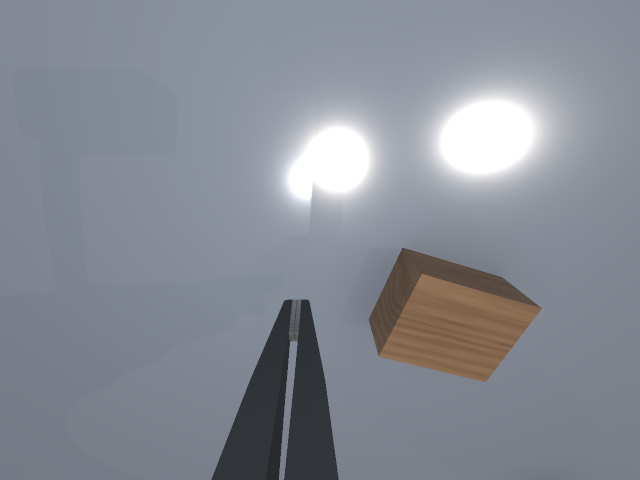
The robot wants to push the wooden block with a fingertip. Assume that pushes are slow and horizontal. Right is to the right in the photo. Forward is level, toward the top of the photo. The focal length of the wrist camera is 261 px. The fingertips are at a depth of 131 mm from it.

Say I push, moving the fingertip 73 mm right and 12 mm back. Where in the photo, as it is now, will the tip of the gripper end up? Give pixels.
[438, 321]

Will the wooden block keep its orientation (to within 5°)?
Yes

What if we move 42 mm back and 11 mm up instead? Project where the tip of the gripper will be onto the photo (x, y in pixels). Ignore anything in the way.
[298, 382]

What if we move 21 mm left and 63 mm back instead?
[265, 391]
